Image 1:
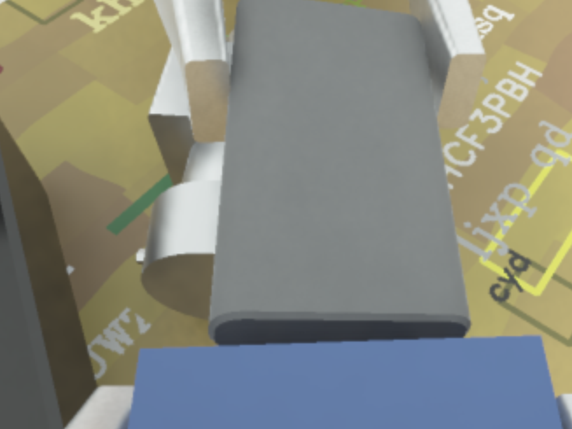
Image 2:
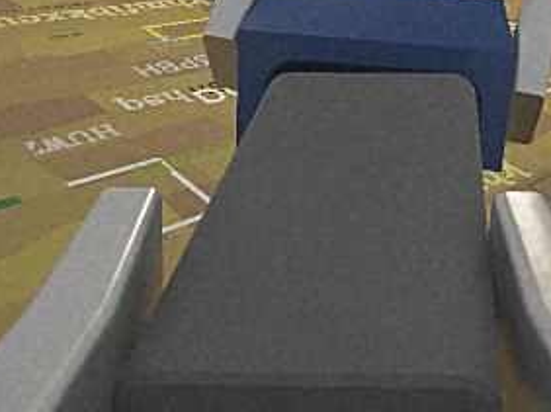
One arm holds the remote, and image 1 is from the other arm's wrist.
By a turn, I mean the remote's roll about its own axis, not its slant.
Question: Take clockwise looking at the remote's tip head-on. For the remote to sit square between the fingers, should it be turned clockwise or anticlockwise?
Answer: Anticlockwise
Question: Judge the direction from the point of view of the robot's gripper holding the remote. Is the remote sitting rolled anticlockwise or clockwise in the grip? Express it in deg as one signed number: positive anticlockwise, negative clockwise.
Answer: 5
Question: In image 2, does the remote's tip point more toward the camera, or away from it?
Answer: Away
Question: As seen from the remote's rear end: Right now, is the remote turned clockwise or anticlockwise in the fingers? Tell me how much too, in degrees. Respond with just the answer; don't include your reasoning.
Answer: Anticlockwise, 5°
